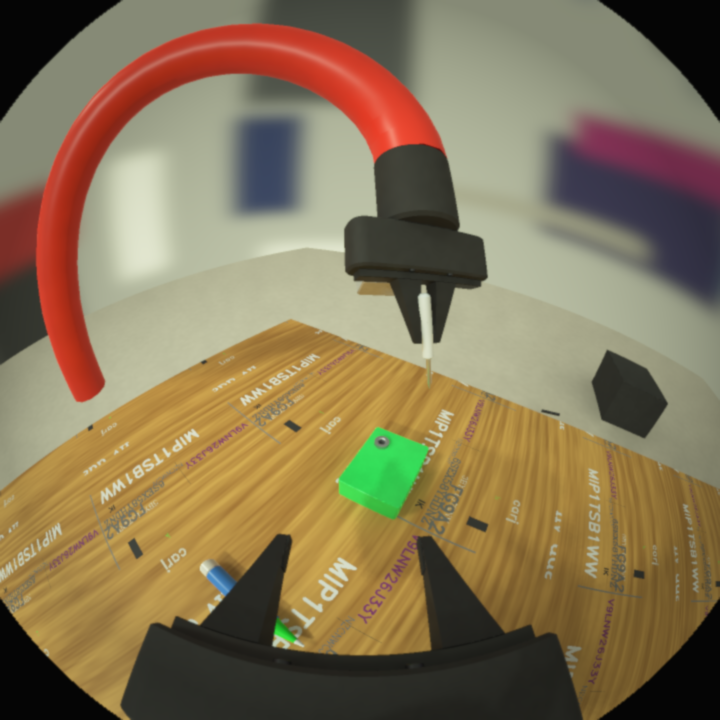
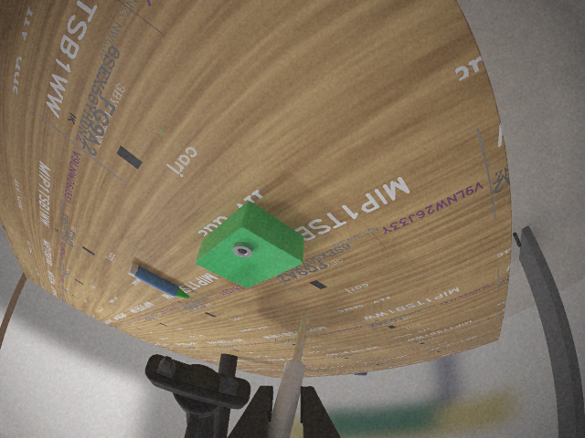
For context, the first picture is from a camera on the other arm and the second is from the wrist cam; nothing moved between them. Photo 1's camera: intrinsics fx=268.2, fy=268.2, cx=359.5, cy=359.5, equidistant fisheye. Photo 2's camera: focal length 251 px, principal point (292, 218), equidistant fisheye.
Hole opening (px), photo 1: (381, 441)
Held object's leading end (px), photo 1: (429, 388)
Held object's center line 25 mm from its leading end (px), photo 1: (428, 361)
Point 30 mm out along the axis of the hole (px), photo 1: (385, 416)
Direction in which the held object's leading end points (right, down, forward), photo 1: [0.14, 0.92, 0.37]
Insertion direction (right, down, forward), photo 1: [-0.05, 0.85, 0.53]
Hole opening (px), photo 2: (242, 252)
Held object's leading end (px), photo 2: (306, 312)
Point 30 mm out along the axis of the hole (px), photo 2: (233, 293)
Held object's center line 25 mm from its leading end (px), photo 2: (297, 356)
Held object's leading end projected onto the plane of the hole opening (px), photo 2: (309, 244)
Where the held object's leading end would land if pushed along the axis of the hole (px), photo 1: (420, 423)
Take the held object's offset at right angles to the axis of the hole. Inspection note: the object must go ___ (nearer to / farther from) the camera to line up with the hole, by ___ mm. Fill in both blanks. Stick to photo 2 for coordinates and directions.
Farther from, 17.6 mm
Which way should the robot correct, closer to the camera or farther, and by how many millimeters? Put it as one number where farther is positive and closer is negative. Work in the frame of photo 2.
+17.6 mm
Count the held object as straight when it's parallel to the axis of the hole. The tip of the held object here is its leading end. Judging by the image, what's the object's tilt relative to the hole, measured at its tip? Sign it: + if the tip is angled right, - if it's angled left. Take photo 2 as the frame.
10°
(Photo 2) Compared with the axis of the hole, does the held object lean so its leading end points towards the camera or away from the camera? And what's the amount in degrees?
11° away
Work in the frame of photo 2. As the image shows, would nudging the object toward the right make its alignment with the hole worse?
Yes
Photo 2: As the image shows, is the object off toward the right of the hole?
Yes
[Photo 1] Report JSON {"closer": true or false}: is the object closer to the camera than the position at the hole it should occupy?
{"closer": false}
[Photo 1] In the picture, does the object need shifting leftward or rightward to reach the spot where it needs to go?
It needs shifting leftward.
